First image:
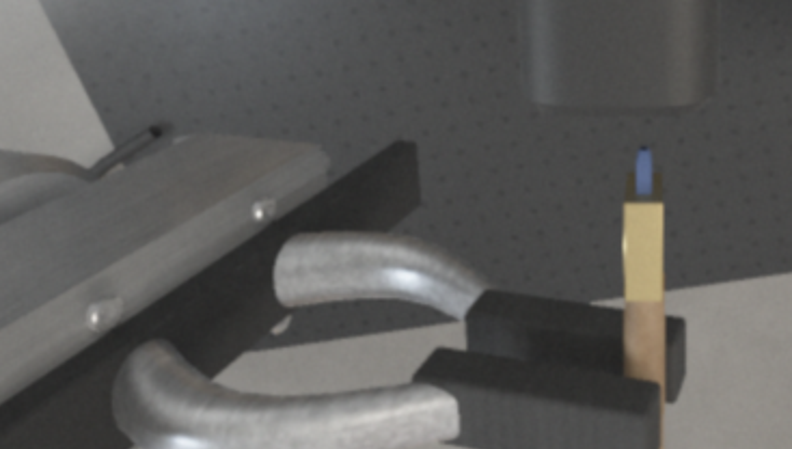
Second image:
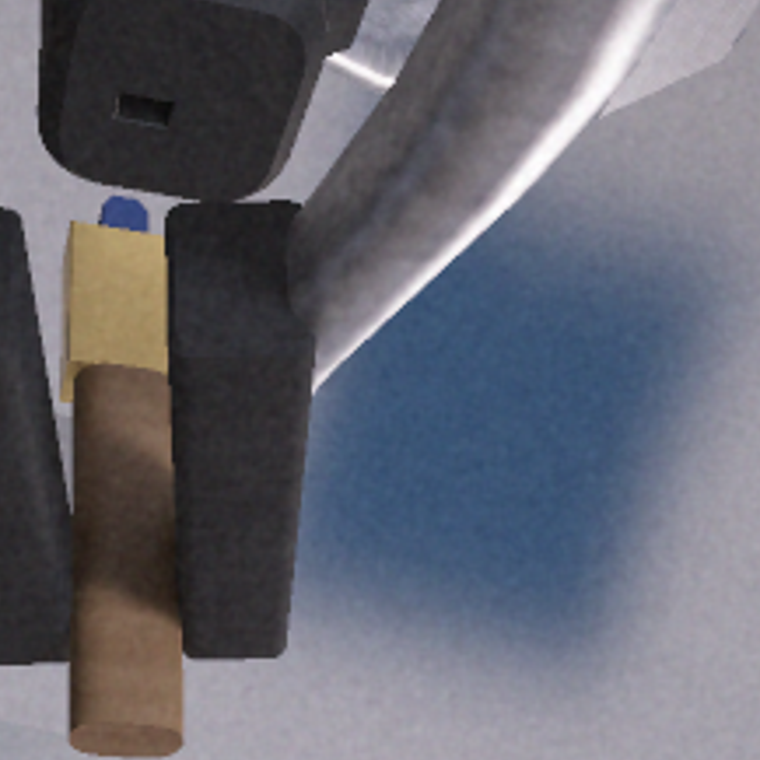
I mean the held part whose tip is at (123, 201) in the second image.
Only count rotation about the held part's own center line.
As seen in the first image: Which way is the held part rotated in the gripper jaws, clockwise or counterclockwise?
counterclockwise
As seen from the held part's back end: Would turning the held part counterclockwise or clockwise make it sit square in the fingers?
counterclockwise
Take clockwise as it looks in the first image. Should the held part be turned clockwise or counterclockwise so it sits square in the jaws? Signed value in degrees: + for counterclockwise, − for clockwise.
-14
